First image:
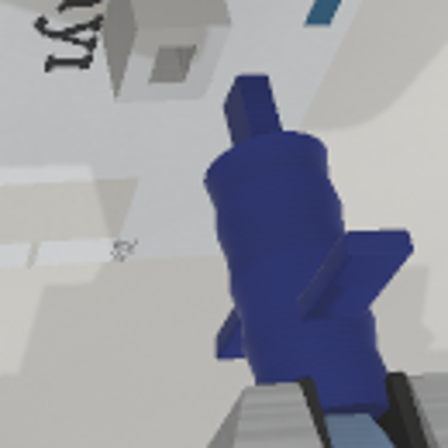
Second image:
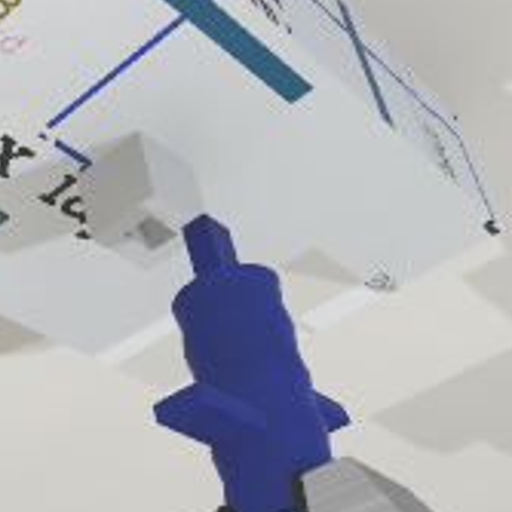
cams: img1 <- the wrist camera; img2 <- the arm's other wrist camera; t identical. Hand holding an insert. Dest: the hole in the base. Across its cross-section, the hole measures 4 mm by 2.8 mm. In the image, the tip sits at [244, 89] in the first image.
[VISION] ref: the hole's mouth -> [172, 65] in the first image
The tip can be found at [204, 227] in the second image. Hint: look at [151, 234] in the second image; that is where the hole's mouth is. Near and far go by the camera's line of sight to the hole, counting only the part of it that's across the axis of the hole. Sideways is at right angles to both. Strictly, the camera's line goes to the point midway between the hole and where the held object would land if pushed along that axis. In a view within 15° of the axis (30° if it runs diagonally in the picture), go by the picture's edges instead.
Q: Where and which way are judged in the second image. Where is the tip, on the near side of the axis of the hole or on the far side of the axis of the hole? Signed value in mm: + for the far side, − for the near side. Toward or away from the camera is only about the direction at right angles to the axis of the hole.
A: -2.3

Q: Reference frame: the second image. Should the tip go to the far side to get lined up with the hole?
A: Yes

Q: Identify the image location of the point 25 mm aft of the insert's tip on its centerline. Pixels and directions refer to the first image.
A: [323, 396]

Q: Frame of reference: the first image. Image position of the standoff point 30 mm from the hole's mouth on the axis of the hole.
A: [260, 431]

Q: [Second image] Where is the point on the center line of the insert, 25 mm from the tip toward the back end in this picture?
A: [284, 497]

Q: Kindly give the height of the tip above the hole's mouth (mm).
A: 2.6 mm

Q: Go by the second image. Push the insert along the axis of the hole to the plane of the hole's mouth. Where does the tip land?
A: [197, 202]

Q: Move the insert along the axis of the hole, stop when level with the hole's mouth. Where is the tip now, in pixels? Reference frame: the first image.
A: [237, 62]

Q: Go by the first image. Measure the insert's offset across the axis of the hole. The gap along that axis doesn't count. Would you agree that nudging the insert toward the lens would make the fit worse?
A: No

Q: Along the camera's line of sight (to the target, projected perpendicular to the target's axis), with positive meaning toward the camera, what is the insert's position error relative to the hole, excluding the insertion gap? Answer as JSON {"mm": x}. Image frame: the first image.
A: {"mm": -1.9}
